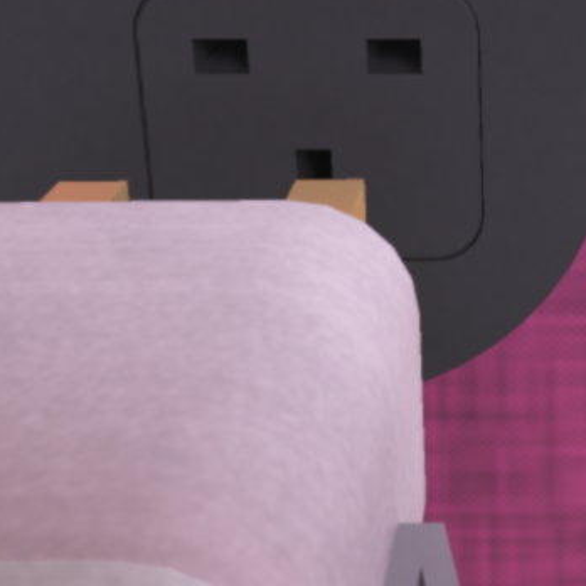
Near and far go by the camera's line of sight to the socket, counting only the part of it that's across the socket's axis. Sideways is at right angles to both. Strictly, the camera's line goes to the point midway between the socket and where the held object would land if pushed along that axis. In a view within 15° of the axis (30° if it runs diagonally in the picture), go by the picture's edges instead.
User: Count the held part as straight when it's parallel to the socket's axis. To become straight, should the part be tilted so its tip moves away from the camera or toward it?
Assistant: It should be tilted so its tip moves toward the camera.
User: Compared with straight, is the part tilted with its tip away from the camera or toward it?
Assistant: It's tilted with its tip away from the camera.
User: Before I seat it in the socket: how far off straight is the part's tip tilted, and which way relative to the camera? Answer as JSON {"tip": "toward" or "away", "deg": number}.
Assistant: {"tip": "away", "deg": 2}
